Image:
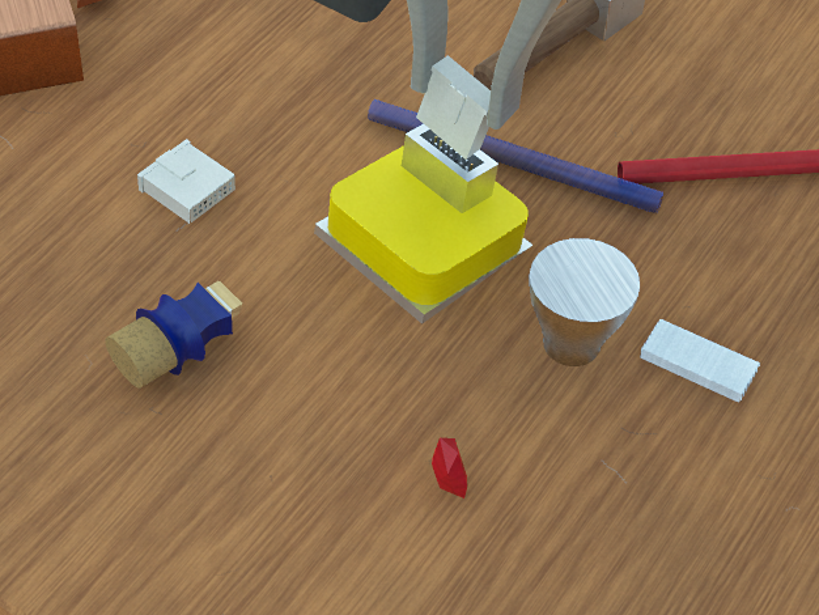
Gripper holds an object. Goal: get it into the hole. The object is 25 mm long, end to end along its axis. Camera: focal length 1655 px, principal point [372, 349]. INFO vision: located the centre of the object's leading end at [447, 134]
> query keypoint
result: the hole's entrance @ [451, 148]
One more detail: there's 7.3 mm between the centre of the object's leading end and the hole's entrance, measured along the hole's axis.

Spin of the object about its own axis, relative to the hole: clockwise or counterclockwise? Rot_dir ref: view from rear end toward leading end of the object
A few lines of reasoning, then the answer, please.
Across its leading end, its midline runs from [423, 113] to [472, 155]
Matched to the hole, that would run from [425, 111] to [470, 156]
So it's rolled about 6° counterclockwise
Answer: Counterclockwise
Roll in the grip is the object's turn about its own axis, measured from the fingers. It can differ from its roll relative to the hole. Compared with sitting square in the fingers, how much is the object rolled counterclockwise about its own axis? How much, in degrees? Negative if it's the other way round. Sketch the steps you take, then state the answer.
Across its leading end, its midline runs from [423, 113] to [472, 155]
Square in the fingers, that would run from [420, 115] to [475, 152]
So it's rolled about 8° clockwise
Answer: -8
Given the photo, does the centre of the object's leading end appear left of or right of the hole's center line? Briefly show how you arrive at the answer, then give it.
Leading end at [447, 134], hole at [451, 148]
Gap along the axis ≈ 7.3 mm
Pushed straight in, it lands at [445, 150]
Its miss has a component of 6.4 px left
Scale that way ≈ 2.92 px/mm
Offset = 6.4 / 2.92 = 2.2 mm
Answer: Left
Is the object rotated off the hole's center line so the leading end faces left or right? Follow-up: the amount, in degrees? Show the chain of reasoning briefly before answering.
Leading end at [447, 134]
20 mm back along its center line: [463, 94]
If it were straight, that would be at [455, 87]
The difference has a component of 8.7 px right
At about 3.04 px/mm, that's 8.7 / 3.04 = 2.9 mm
Its rear end leans asin(2.9 / 20) = 8° that way, so its leading end points left
Answer: Left, 8 degrees
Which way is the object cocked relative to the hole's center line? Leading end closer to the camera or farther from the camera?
Farther
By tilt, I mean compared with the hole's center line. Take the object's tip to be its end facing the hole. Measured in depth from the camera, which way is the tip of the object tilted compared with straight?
Away from the camera
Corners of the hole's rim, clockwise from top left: [419, 135], [436, 125], [484, 162], [467, 172]
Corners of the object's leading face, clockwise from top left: [416, 118], [430, 108], [479, 149], [465, 160]
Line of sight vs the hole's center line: 49 degrees
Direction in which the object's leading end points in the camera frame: [-0.22, 0.55, 0.81]
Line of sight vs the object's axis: 44 degrees
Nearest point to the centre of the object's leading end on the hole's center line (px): [454, 132]
